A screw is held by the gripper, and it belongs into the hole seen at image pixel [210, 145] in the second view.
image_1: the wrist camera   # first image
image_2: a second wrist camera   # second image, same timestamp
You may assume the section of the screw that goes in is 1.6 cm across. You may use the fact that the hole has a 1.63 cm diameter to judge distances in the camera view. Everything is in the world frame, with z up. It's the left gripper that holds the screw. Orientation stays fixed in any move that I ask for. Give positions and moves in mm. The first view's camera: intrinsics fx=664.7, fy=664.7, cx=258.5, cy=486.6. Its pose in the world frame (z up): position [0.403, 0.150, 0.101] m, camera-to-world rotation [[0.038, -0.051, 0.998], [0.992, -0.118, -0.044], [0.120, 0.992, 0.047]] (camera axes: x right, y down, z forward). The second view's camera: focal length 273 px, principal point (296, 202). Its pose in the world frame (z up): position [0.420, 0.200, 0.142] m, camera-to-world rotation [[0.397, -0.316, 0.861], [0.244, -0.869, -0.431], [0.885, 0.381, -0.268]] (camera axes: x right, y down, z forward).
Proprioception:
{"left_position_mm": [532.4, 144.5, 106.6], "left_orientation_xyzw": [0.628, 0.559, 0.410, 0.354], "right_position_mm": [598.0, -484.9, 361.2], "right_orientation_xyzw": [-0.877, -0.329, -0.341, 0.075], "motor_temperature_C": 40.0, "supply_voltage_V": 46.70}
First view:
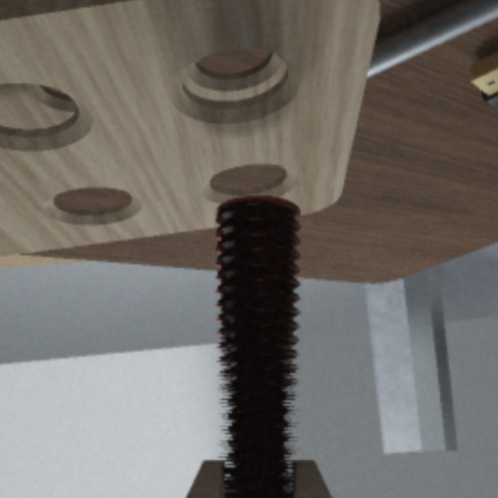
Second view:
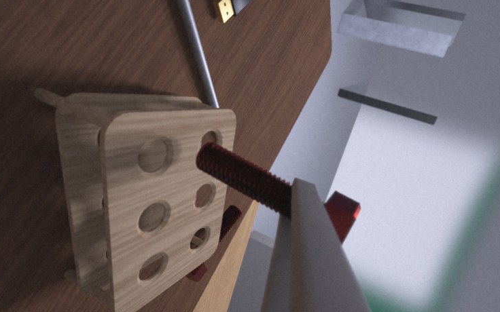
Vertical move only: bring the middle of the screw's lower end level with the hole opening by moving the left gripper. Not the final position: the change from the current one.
[0.0, 0.0, -11.1]
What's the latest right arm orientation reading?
[-0.877, -0.329, -0.341, 0.075]
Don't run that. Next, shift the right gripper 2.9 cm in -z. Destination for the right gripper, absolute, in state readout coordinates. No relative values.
[598.0, -484.9, 332.2]
